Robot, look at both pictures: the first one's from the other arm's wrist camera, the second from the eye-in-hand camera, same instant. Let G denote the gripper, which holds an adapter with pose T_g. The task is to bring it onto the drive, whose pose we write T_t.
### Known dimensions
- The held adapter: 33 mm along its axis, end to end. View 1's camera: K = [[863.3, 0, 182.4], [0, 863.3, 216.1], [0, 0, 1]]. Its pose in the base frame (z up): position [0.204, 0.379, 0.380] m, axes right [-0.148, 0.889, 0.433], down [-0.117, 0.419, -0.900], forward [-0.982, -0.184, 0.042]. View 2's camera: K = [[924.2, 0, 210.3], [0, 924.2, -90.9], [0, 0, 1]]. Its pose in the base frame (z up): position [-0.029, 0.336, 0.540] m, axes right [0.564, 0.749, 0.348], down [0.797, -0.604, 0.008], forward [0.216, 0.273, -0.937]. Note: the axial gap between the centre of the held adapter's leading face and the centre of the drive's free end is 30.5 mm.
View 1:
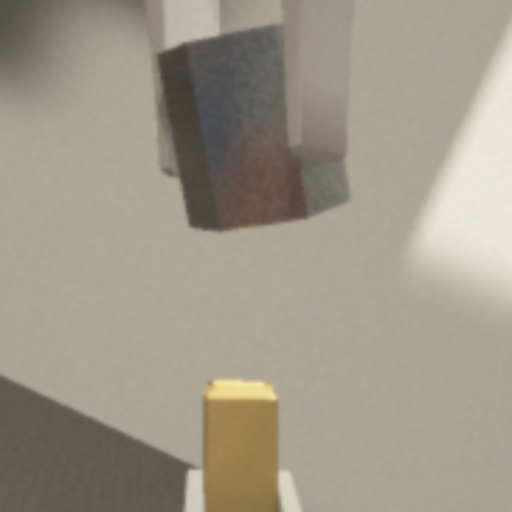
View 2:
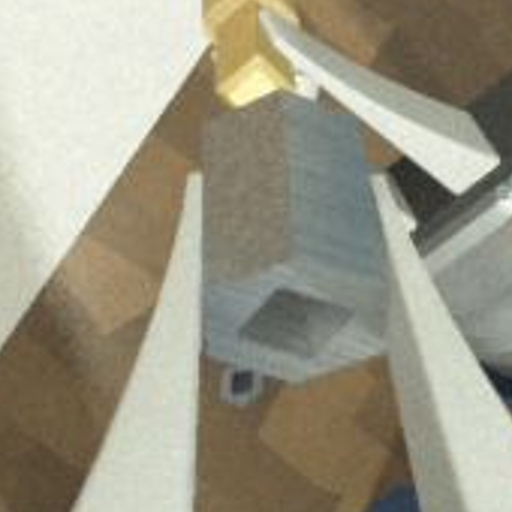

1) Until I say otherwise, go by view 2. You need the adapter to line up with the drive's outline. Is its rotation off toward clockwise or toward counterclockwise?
It's off toward counterclockwise.

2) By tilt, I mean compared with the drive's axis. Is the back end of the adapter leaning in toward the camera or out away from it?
away

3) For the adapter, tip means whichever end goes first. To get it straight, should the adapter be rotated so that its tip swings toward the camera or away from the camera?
Away from the camera

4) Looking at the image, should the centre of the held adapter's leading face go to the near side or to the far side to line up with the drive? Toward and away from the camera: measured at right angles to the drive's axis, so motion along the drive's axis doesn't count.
far side

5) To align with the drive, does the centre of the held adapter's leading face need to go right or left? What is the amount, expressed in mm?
3 mm left

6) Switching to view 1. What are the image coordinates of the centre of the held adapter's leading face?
[268, 215]

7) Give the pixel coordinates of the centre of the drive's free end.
[239, 383]

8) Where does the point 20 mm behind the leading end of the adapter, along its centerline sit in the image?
[249, 107]

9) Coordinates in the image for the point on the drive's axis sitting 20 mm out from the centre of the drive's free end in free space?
[240, 271]

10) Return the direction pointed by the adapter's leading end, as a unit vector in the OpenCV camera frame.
[0.19, 0.98, 0.11]

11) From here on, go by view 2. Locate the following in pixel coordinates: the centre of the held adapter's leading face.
[280, 150]

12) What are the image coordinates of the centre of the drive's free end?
[257, 97]

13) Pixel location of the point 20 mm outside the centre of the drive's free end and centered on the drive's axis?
[262, 146]

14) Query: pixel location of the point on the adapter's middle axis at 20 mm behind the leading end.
[288, 248]

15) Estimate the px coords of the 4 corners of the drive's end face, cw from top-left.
[221, 95], [259, 64], [293, 98], [255, 129]

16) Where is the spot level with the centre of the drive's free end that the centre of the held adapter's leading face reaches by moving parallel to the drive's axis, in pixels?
[269, 73]

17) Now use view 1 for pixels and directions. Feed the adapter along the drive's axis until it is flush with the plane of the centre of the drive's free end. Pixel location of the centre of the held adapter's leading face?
[268, 383]
